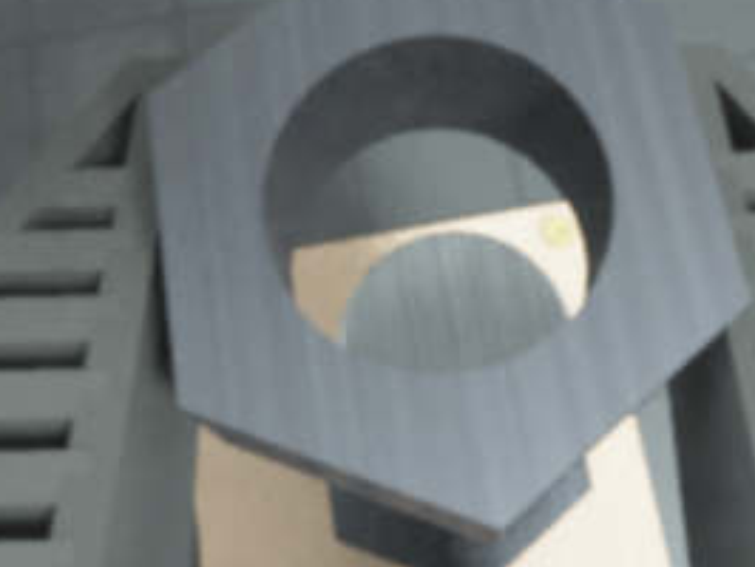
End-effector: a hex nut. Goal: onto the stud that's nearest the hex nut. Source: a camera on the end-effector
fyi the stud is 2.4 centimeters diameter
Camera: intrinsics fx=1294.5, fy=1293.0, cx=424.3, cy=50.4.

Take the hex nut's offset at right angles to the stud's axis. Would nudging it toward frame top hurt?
Yes

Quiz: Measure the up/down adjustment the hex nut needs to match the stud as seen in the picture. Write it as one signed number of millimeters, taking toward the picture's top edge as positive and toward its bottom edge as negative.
-2.7 mm

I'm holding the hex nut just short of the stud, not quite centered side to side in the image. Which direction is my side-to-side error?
Leftward.

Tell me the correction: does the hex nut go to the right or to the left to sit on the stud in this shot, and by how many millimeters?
To the right, 1.8 millimeters

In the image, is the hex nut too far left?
Yes
